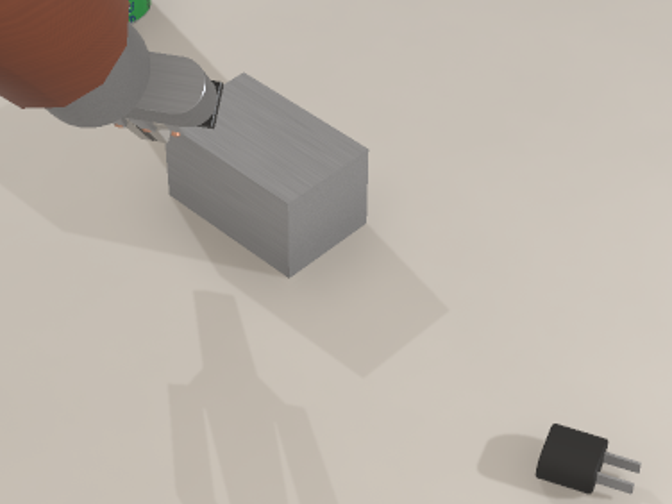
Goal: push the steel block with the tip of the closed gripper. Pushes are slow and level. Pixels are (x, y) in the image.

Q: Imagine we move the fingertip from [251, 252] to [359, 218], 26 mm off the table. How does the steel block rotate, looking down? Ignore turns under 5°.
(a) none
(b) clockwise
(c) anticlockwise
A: c
